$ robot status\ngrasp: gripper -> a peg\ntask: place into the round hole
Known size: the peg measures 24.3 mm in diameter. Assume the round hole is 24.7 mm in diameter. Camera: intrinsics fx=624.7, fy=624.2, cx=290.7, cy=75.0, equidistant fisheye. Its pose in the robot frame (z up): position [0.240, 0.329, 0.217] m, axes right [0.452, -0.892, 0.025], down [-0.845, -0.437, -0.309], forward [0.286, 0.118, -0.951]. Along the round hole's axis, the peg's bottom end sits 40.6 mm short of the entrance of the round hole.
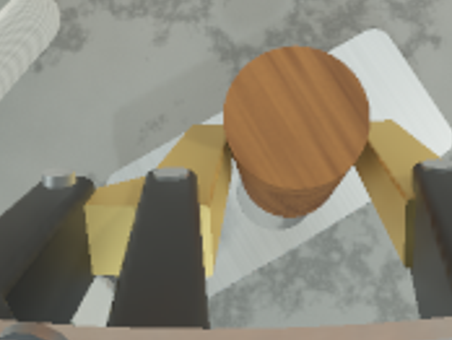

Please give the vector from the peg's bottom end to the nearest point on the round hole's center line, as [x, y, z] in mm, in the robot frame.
[-1.6, 2.7, 0.0]
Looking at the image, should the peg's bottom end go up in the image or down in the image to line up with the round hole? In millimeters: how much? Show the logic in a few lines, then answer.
Leading end at (289, 168), round hole at (276, 190)
Gap along the axis ≈ 40.6 mm
Pushed straight in, it lands at (286, 190)
Its miss has a component of 0.6 px up in the image
Scale that way ≈ 3.18 px/mm
Offset = 0.6 / 3.18 = 0.2 mm
Answer: 0.2 mm down
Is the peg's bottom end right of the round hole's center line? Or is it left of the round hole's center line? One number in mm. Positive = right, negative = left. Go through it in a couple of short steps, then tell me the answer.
Leading end at (289, 168), round hole at (276, 190)
Gap along the axis ≈ 40.6 mm
Pushed straight in, it lands at (286, 190)
Its miss has a component of 10.1 px right
Scale that way ≈ 3.22 px/mm
Offset = 10.1 / 3.22 = 3.1 mm
Answer: 3.1
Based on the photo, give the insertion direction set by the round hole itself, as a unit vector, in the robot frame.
[0.00, 0.00, -1.00]
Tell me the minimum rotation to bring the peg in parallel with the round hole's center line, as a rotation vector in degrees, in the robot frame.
[0, 0, 0]
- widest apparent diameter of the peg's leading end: 98 px
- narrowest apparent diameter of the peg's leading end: 96 px
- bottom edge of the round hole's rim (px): (276, 230)
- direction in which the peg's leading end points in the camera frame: [-0.03, 0.31, 0.95]
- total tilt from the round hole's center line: 0°
